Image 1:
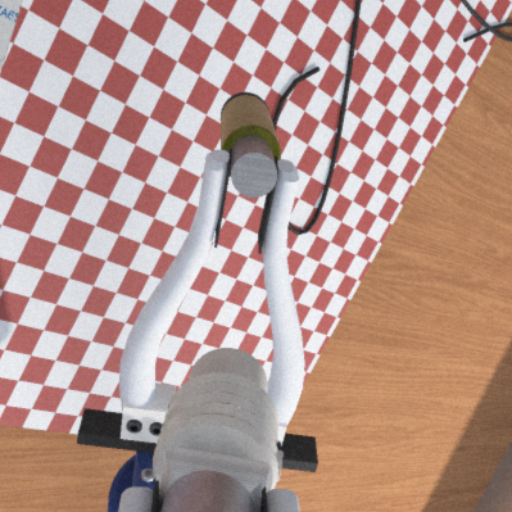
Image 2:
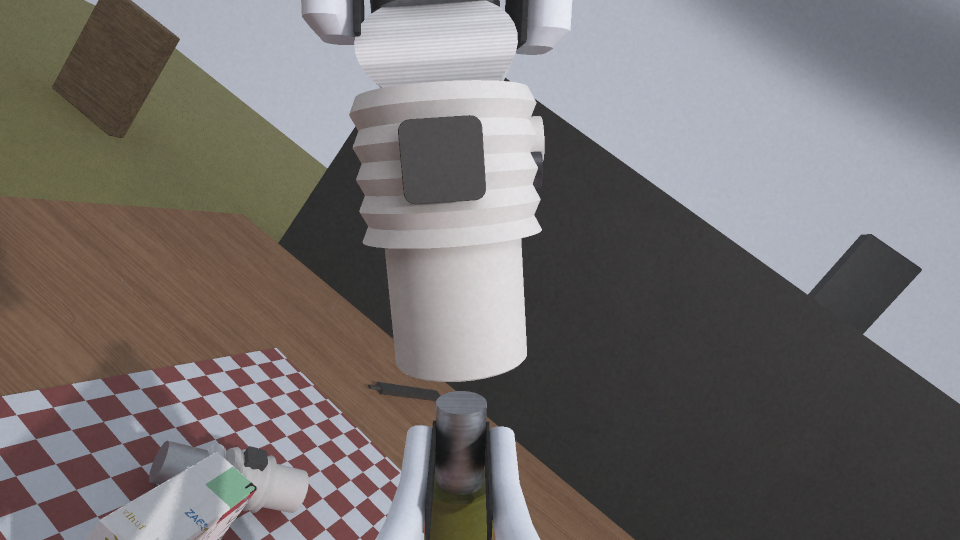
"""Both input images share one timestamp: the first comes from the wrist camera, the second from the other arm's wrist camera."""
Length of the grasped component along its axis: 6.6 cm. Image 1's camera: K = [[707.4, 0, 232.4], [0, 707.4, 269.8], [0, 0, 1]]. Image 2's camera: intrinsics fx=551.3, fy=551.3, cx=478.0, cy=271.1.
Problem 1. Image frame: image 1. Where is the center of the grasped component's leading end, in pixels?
(228,382)

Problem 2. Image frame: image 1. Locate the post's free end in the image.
(254,175)

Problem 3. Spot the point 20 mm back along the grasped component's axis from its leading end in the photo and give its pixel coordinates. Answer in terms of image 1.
(221,425)

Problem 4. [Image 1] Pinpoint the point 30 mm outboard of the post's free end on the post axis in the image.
(259,211)

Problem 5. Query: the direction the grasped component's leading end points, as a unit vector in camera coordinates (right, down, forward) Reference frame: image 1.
[0.07, -0.34, 0.94]

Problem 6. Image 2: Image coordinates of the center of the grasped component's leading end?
(461,357)

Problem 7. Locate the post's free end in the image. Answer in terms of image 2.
(461,402)

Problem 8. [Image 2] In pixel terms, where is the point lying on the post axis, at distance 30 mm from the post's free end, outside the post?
(464,283)

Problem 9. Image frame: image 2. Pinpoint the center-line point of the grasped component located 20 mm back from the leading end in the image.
(452,225)

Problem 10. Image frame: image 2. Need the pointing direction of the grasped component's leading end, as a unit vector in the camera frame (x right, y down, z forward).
[0.07, 0.98, 0.19]

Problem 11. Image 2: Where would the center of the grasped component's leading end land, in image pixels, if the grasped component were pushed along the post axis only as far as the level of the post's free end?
(458,530)

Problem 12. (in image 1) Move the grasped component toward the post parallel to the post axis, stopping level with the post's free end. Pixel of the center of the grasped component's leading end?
(227,325)

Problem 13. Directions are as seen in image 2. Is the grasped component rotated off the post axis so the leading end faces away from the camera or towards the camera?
towards

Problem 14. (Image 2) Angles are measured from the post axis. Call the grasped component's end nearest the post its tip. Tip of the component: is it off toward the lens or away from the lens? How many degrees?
Toward the lens, 3°

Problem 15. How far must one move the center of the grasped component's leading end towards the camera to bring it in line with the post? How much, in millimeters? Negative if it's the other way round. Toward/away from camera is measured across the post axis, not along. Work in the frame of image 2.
-45.6

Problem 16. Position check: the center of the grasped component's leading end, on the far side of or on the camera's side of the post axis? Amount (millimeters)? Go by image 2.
45.6 mm to the camera's side

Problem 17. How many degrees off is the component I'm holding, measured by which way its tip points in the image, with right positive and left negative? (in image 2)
5°

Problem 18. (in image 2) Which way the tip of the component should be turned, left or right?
It should be turned to the left.

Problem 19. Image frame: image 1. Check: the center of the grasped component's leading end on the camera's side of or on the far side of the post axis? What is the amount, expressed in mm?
44.4 mm to the far side

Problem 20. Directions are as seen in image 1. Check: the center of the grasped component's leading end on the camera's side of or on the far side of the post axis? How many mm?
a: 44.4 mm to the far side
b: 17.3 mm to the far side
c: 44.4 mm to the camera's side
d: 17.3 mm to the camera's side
a

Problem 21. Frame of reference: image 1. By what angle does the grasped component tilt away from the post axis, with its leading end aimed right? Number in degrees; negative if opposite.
5

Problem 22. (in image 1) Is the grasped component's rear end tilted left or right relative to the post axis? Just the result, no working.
left
